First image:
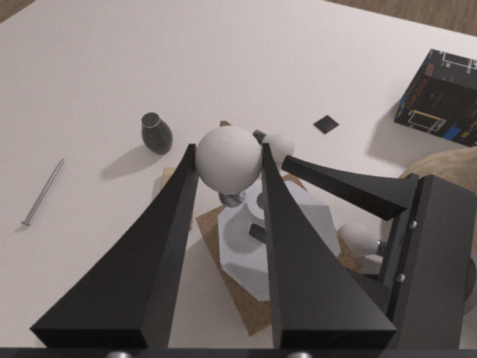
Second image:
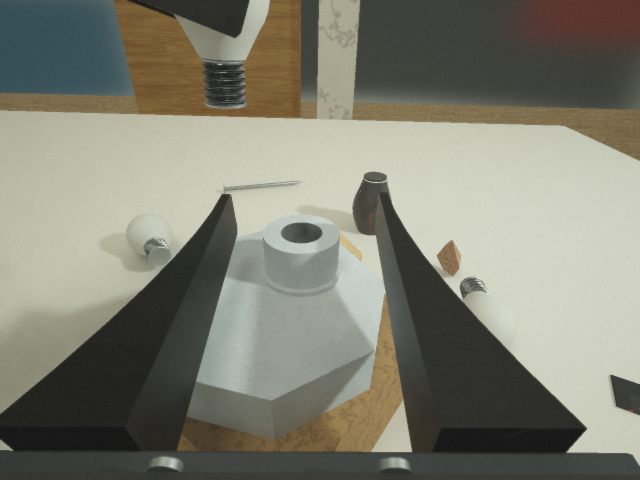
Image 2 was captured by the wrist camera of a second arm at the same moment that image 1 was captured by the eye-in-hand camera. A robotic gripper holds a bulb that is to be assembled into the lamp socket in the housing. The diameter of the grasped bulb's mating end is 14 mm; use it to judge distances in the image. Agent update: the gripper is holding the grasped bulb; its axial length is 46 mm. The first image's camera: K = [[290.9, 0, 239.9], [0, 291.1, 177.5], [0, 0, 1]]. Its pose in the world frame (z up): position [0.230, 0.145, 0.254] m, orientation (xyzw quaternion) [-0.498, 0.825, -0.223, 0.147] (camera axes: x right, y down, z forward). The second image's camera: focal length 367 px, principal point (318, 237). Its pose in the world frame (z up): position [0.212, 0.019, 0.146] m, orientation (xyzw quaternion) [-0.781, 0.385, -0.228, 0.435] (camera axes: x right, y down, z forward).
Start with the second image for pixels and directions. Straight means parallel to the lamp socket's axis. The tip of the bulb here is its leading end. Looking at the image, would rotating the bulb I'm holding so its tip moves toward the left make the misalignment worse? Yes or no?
Yes

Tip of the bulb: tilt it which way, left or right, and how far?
3° to the right

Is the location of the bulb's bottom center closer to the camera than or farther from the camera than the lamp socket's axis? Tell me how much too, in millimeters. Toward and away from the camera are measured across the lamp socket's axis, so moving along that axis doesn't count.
15.5 mm farther

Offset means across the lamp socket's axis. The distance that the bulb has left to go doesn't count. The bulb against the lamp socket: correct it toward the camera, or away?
toward the camera

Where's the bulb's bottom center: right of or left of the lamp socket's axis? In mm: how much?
23.4 mm left

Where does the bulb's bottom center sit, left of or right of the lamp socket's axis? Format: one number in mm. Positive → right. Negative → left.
-23.4
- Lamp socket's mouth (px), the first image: (267, 200)
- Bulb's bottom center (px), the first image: (232, 196)
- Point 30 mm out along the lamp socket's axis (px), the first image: (270, 177)
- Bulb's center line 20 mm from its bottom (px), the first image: (230, 174)
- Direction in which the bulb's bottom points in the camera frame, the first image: [0.02, 0.55, 0.83]
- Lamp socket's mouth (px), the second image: (301, 232)
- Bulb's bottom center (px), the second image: (225, 104)
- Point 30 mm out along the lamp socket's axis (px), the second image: (301, 151)
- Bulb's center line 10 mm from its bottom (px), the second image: (223, 72)
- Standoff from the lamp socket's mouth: 41.4 mm
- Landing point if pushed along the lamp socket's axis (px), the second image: (237, 215)
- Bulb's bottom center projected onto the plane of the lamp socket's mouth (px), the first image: (234, 226)

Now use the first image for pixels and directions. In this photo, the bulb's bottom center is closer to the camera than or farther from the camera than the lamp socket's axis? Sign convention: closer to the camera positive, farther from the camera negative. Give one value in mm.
18.8
